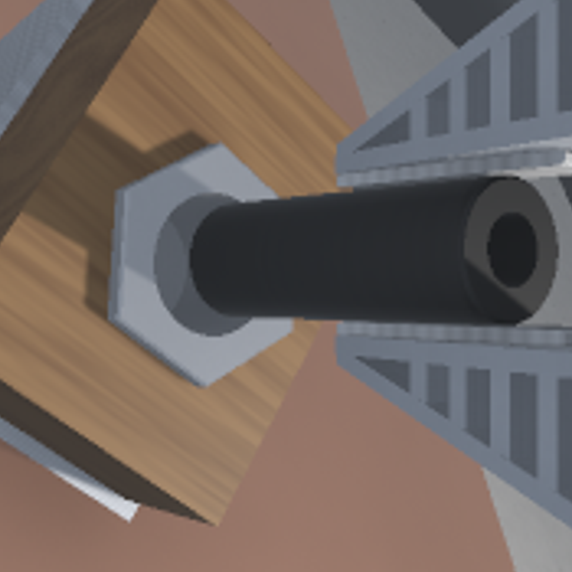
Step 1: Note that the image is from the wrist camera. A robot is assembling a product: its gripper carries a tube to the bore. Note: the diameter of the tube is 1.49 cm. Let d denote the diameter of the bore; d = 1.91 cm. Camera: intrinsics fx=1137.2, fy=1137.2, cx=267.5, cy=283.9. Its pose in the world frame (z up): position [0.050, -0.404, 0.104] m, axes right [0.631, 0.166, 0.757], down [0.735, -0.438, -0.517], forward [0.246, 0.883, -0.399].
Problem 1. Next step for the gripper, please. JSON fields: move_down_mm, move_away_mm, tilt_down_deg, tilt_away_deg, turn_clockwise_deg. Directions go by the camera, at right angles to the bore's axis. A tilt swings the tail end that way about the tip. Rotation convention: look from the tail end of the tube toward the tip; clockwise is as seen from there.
{"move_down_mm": 0.5, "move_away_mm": -1.3, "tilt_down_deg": 0, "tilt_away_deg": 0, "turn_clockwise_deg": 0}
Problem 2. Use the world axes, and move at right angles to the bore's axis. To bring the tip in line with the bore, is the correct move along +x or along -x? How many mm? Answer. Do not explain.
0.4 mm -x
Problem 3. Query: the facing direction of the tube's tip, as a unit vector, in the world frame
[-0.19, 0.59, -0.78]
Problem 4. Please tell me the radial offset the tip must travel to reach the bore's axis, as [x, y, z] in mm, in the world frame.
[-0.4, -1.1, -0.7]
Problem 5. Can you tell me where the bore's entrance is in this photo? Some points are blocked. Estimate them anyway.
(215, 264)
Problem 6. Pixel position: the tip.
(237, 260)
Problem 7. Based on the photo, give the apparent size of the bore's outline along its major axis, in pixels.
144
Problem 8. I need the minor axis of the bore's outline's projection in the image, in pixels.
117
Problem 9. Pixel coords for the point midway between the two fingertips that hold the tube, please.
(362, 255)
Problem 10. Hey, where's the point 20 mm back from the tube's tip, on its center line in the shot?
(338, 256)
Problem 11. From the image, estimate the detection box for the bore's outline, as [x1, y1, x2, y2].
[153, 192, 271, 336]
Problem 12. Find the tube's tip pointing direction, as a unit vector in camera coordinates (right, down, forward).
[-0.61, 0.01, 0.79]
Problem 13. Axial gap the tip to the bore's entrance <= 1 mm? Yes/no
no
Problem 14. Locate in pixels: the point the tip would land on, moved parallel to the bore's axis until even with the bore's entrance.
(222, 260)
